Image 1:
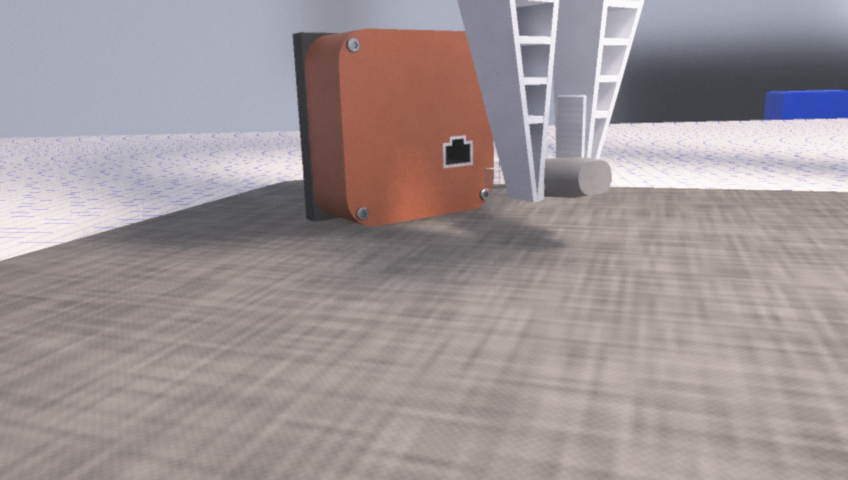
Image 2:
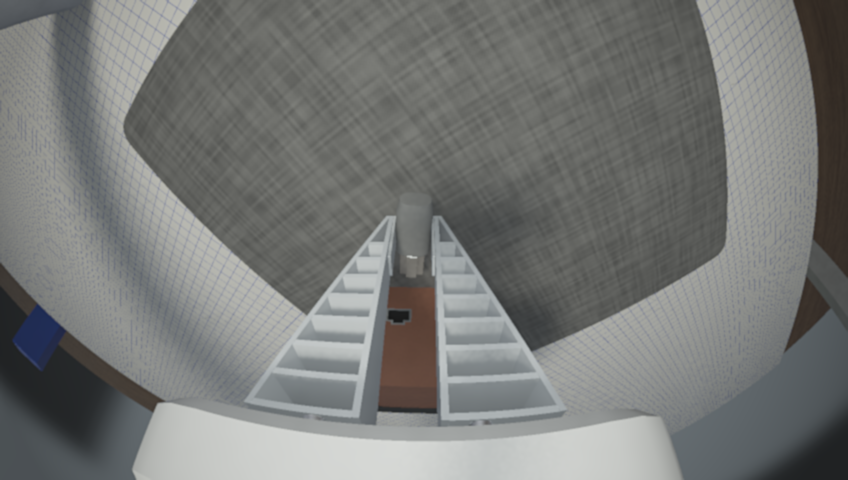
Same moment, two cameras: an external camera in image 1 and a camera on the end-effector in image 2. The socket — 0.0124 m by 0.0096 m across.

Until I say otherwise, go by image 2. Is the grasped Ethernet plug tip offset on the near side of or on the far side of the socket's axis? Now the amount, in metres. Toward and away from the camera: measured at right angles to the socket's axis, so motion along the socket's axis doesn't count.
0.0045 m to the far side

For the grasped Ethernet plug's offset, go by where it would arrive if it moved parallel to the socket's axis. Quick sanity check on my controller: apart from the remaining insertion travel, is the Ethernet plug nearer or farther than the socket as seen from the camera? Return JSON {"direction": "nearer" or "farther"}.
{"direction": "farther"}

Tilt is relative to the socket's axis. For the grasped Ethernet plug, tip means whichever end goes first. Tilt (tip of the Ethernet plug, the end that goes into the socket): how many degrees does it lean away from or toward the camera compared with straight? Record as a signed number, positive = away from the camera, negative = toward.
6°

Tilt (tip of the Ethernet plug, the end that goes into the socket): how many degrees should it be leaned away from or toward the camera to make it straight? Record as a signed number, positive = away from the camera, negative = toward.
-6°

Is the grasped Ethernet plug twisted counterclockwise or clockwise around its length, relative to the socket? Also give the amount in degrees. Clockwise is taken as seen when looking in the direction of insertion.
0 deg

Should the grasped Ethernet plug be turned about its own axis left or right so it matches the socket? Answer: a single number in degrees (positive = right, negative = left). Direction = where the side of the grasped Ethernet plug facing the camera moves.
0

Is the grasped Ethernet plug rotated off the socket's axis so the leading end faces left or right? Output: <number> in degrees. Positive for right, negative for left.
-2

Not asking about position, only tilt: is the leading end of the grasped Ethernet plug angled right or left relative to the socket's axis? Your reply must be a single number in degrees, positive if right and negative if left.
-2

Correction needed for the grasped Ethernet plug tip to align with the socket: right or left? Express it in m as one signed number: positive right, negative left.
-0.0077
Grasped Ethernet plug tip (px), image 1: (497, 176)
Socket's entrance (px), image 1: (458, 154)
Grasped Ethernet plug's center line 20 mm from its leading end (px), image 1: (537, 177)
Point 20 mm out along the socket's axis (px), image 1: (492, 158)
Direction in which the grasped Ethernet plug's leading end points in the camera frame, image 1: [-0.53, -0.09, 0.84]
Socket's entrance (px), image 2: (398, 315)
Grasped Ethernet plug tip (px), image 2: (411, 269)
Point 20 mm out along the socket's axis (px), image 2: (397, 290)
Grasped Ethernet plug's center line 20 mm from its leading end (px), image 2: (413, 241)
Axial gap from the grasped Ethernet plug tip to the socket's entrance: 0.0308 m
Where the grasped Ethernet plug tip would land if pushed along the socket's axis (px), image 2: (411, 308)
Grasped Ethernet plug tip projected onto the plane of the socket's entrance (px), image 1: (443, 169)

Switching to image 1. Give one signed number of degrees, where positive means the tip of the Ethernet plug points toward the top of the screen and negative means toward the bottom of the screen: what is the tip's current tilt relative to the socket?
-5

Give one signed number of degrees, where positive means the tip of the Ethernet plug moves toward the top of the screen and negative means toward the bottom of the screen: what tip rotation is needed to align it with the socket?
5
